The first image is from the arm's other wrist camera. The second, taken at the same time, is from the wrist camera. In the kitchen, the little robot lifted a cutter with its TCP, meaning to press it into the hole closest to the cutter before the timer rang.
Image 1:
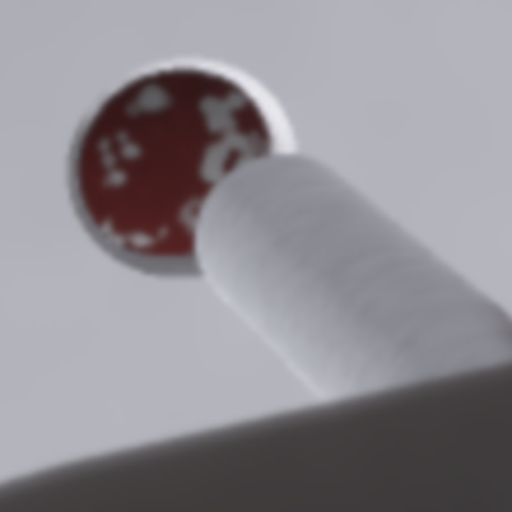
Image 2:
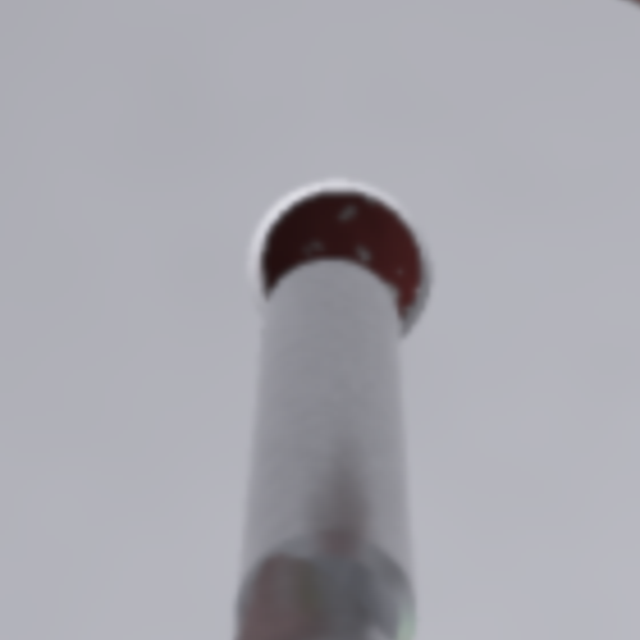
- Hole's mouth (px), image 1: [184, 169]
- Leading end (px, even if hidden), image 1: [274, 229]
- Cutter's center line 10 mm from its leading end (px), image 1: [376, 322]
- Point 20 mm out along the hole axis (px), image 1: [352, 306]
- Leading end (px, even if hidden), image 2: [330, 323]
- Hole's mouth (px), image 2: [339, 272]
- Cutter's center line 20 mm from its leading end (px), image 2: [328, 494]
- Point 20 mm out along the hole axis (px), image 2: [298, 421]
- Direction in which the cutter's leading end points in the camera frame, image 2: [0.01, -0.39, 0.92]
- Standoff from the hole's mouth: 9.3 mm
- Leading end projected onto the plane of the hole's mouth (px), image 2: [347, 260]
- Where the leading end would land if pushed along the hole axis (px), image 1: [202, 171]
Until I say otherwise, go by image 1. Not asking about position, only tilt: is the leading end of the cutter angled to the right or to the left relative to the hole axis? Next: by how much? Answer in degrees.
2 degrees left
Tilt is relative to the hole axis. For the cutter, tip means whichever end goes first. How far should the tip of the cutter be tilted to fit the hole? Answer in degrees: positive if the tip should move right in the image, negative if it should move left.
+2°
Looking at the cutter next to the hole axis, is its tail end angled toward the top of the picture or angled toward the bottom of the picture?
Down
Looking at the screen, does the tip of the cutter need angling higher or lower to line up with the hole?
Lower
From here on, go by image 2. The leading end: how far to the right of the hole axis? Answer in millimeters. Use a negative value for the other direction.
0.2
